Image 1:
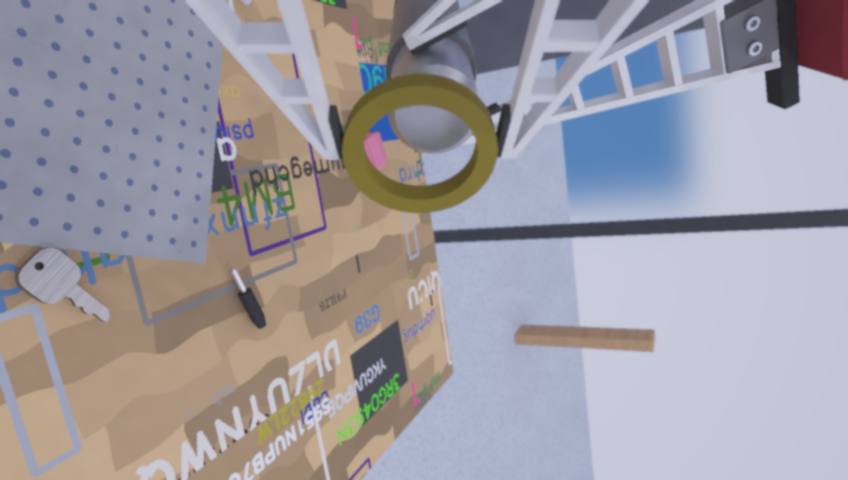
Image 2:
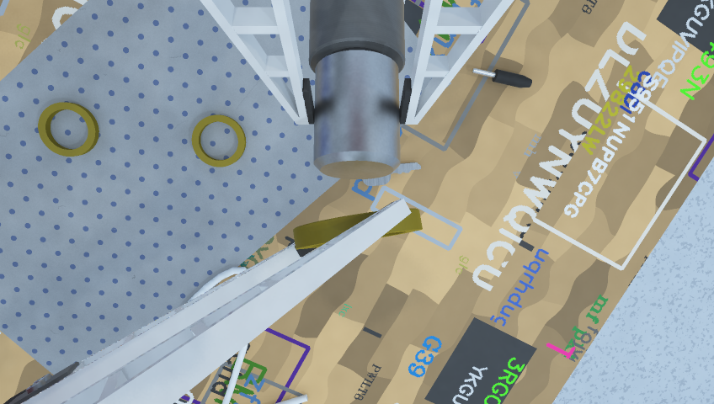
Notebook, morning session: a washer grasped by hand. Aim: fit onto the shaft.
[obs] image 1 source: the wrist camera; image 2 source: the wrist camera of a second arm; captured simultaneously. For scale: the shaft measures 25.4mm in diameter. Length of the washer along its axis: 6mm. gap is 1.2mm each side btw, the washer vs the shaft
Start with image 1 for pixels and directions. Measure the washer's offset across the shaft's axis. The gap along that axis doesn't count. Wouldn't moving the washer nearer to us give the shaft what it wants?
Yes
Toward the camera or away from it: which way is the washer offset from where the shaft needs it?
Away
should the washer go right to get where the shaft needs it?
yes
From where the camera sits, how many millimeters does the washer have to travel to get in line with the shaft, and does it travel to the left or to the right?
4 mm, to the right
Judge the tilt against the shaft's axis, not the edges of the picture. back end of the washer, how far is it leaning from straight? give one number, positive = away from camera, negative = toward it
+10°
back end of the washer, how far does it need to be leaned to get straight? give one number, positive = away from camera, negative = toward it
-10°
